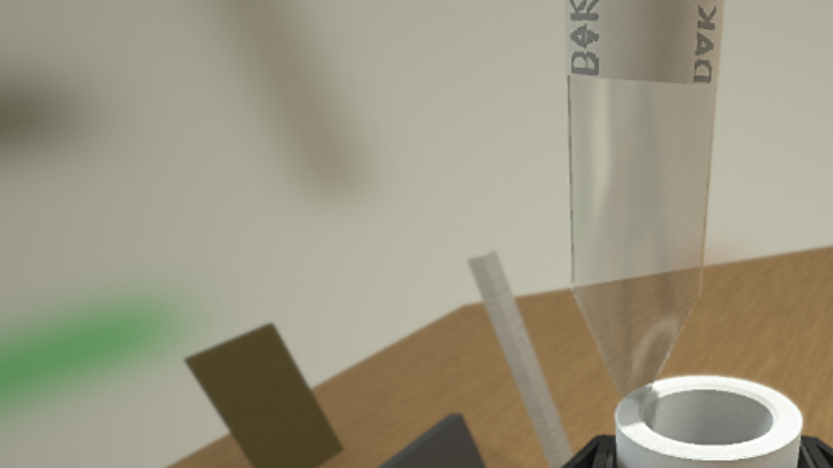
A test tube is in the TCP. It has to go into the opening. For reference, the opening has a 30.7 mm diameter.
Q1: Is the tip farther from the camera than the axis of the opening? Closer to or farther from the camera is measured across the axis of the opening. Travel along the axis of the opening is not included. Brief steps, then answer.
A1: Tip at [633, 392], opening at [708, 411]
Gap along the axis ≈ 2.1 mm
Pushed straight in, it lands at [633, 400]
Its miss has a component of 10.4 px farther from the camera
Scale that way ≈ 1.81 px/mm
Offset = 10.4 / 1.81 = 5.7 mm
Final answer: yes
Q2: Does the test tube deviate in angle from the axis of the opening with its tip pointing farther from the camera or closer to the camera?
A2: farther
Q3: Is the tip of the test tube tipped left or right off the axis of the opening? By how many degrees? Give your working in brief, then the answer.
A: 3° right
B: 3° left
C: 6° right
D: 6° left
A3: Tip at [633, 392]
50 mm back along its center line: [639, 172]
If it were straight, that would be at [629, 171]
The difference has a component of 11.0 px right
At about 4.89 px/mm, that's 11.0 / 4.89 = 2.2 mm
Its tail end leans asin(2.2 / 50) = 3° that way, so its tip points left
Final answer: B
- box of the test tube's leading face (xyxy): [618, 385, 648, 399]
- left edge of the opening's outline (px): [643, 410]
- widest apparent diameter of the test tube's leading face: 30 px
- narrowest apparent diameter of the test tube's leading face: 13 px
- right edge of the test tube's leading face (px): [648, 393]
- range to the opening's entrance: 14.6 cm
